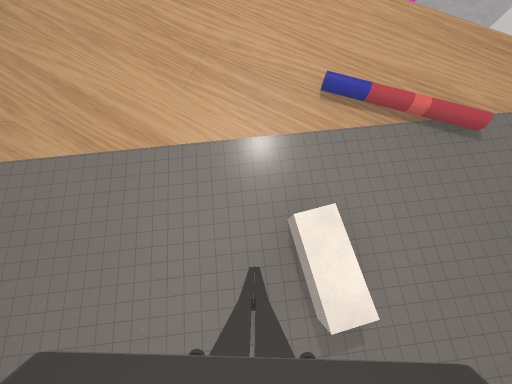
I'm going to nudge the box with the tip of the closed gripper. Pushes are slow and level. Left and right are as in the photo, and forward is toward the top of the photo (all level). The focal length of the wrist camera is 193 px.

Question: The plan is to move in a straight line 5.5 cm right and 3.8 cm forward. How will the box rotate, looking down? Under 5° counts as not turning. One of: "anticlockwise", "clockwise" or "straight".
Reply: clockwise

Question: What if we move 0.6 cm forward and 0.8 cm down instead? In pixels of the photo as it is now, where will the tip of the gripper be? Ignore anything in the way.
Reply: [254, 260]

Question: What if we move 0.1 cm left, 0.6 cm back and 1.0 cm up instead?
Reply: [253, 283]

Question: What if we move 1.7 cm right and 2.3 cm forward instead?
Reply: [277, 237]
